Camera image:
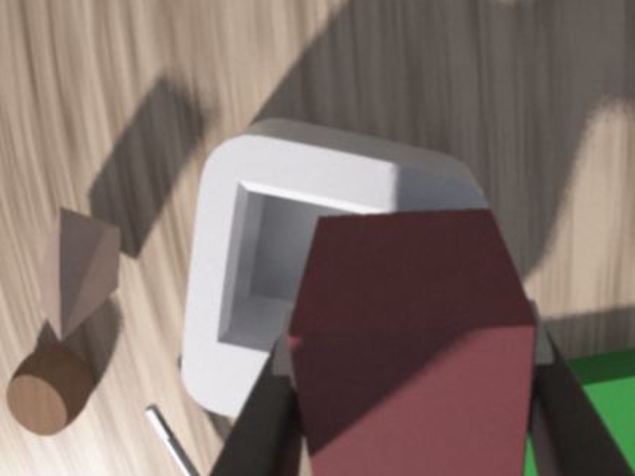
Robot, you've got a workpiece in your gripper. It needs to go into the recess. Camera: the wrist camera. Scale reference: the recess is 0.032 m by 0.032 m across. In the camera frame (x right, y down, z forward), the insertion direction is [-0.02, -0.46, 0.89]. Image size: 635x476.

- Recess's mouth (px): [310, 282]
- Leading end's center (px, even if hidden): [407, 287]
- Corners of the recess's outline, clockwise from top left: [246, 192], [405, 225], [371, 366], [226, 335]
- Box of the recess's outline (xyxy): [226, 192, 405, 366]
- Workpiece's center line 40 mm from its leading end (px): [416, 423]
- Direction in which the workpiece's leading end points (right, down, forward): [-0.04, -0.53, 0.84]
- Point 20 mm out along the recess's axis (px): [296, 324]
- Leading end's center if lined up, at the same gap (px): [303, 304]
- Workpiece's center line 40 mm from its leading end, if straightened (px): [411, 402]
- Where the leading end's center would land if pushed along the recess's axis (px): [407, 266]
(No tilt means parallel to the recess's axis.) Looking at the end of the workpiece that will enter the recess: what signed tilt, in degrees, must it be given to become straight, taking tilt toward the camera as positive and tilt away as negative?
-4.6°
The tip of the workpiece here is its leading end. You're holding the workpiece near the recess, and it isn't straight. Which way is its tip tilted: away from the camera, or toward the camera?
toward
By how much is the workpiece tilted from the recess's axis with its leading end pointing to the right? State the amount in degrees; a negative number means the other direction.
-1.9
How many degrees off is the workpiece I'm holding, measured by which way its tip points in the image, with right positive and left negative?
-1.9°
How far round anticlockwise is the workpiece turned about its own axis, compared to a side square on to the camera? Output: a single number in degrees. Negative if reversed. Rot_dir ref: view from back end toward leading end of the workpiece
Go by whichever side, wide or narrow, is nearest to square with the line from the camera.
-1.1
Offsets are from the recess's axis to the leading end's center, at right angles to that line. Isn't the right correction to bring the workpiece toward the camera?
No
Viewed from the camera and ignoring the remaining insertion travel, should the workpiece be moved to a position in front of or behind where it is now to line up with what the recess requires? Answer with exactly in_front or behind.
behind
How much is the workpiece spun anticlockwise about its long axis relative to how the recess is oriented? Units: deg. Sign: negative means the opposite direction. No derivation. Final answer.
15.8
